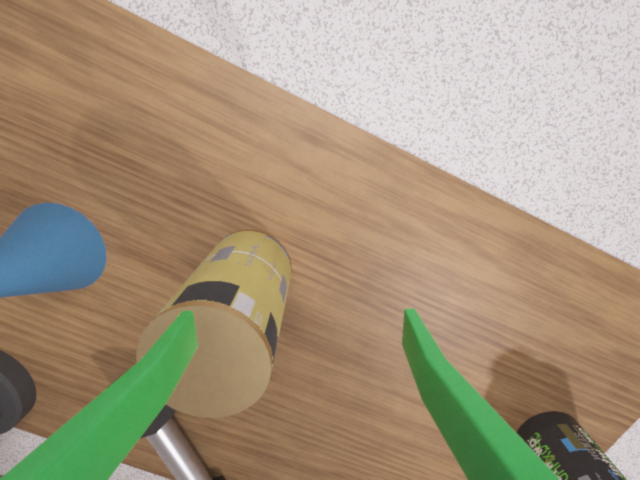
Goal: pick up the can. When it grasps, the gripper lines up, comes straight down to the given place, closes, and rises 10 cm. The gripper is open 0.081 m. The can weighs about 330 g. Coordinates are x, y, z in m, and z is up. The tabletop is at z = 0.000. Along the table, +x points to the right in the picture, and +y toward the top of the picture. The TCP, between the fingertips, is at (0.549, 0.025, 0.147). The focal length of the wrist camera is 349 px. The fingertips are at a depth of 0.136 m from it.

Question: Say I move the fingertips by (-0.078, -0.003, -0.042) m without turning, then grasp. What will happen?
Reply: A finger hits the can on the way in.

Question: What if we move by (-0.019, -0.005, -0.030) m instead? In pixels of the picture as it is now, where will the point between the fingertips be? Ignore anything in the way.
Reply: (262, 302)

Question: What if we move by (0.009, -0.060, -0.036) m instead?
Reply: (322, 388)

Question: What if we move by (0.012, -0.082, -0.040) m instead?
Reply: (326, 412)

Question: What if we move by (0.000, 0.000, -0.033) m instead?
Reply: (303, 290)

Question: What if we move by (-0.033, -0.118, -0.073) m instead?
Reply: (261, 416)

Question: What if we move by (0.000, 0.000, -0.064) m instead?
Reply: (306, 264)

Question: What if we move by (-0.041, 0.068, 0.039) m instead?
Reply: (100, 163)

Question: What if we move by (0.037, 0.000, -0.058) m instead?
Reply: (373, 269)
